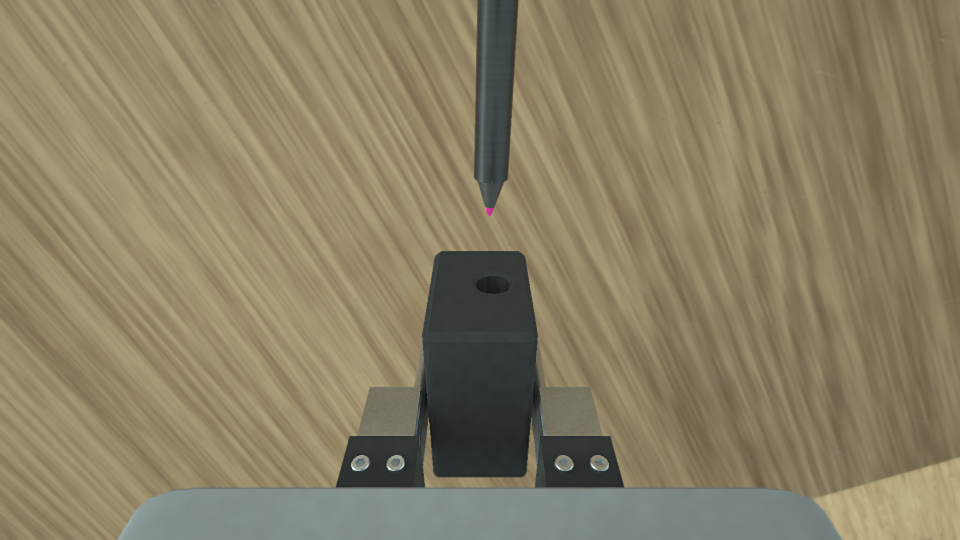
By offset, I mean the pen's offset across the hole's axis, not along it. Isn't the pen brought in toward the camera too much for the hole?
No
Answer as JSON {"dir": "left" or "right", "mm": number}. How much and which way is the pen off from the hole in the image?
{"dir": "left", "mm": 1}
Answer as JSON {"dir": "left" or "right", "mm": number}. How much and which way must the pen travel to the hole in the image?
{"dir": "right", "mm": 1}
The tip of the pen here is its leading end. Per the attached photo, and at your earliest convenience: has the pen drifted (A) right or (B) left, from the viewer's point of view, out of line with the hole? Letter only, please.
B
